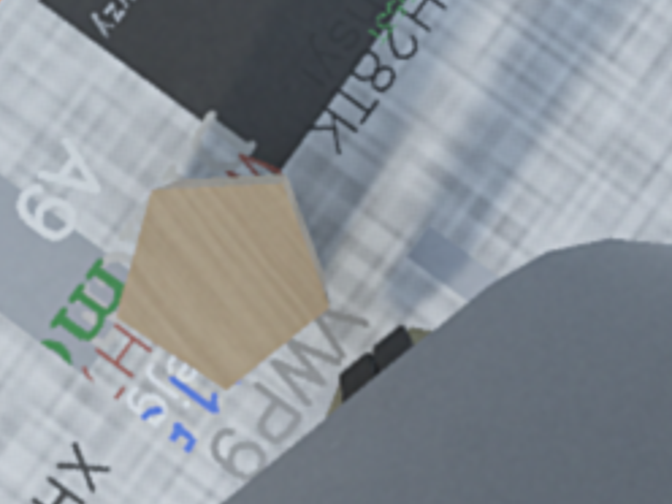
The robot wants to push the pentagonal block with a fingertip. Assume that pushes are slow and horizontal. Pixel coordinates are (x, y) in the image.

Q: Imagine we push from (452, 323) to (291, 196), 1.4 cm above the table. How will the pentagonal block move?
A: It slides, and turns counterclockwise by about 30° (seen from above).
